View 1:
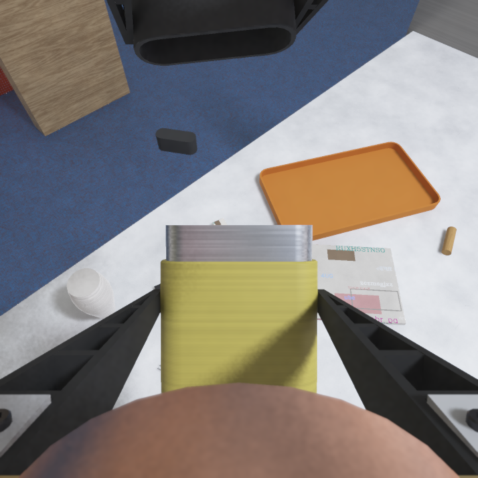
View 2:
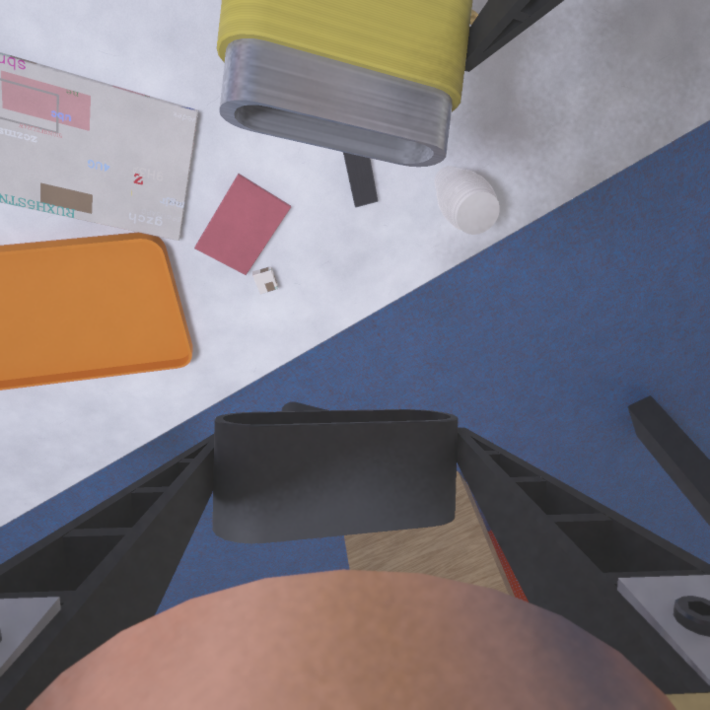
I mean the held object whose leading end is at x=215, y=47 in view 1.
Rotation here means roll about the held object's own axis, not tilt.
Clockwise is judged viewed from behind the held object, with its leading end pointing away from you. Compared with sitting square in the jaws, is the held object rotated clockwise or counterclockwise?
Clockwise
